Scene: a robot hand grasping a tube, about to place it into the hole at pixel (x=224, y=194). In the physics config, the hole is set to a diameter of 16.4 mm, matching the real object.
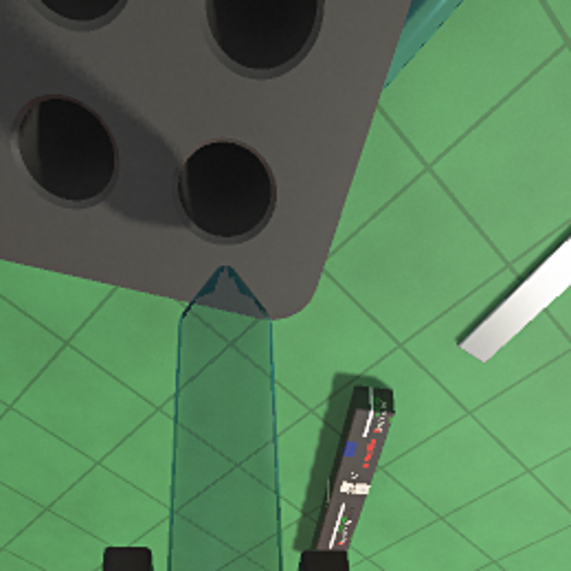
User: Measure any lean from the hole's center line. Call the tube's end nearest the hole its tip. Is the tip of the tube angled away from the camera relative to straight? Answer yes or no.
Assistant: no

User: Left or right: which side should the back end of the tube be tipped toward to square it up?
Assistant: Left

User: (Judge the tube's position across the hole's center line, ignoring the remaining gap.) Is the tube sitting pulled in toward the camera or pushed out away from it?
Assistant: Pushed out away from the camera, 9.5 mm.

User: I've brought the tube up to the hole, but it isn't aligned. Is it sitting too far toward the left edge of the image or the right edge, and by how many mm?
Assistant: The right edge, 2.4 mm
